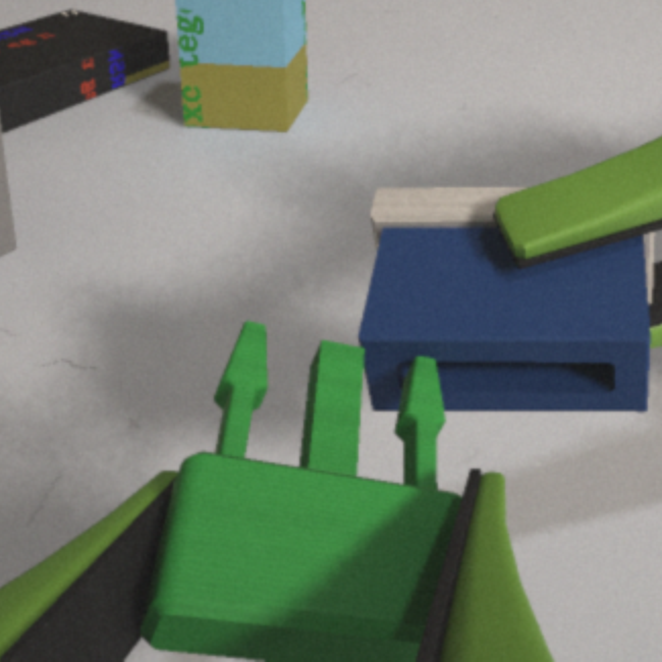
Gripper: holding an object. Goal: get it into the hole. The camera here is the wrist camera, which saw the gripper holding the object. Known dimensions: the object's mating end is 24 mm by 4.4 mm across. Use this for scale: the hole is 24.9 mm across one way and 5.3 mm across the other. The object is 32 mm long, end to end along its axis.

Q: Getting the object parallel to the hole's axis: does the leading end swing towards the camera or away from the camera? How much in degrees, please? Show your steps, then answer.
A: If it were straight, the object would be seen about 51° from end-on
It's seen about 49° from end-on
Its rear end leans 51 - 49 = 2° towards the camera, so its leading end points away from the camera
Final answer: Towards, 2°

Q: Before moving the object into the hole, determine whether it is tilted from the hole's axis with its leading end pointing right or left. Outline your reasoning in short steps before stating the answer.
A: Leading end at [337, 353]
30 mm back along its center line: [314, 626]
If it were straight, that would be at [269, 631]
The difference has a component of 44.3 px right
At about 11.71 px/mm, that's 44.3 / 11.71 = 3.8 mm
Its rear end leans asin(3.8 / 30) = 7° that way, so its leading end points left
Final answer: Left

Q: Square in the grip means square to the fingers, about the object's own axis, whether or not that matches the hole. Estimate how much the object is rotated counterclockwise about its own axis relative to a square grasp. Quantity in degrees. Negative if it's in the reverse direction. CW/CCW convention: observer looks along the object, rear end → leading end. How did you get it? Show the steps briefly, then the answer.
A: Across its leading end, its midline runs from [239, 334] to [429, 372]
Square in the fingers, that would run from [238, 363] to [435, 343]
So it's rolled about 25° clockwise
Final answer: -25

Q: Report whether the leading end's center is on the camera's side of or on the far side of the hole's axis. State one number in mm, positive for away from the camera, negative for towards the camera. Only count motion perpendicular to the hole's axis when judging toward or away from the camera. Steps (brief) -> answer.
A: Leading end at [337, 353], hole at [506, 377]
Gap along the axis ≈ 1.5 mm
Pushed straight in, it lands at [340, 342]
Its miss has a component of 12.3 px towards the camera
Scale that way ≈ 5.85 px/mm
Offset = 12.3 / 5.85 = 2.1 mm
Final answer: -2.1

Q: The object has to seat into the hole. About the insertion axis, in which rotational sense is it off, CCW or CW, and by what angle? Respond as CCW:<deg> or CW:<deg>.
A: CW:25

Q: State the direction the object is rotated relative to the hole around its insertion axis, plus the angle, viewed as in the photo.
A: clockwise, 25°

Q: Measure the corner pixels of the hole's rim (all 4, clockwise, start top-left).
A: [395, 361], [615, 362], [615, 392], [400, 392]

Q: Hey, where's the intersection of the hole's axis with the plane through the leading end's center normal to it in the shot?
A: [505, 388]
